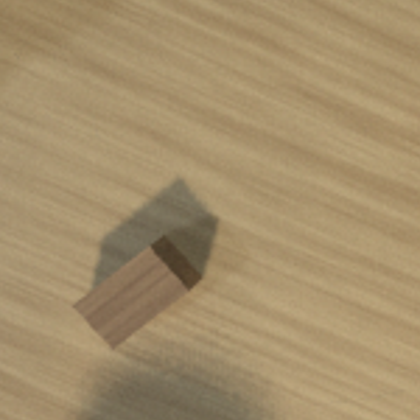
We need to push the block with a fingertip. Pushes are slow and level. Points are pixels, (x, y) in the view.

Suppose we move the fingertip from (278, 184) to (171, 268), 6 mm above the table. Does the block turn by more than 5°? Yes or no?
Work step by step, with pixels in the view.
In the view, it goes mostly left.
The center of mass is at (138, 291).
The push's line passes through the center of mass.
Pushing left, through the center of mass, slides it with almost no turn.
Answer: No
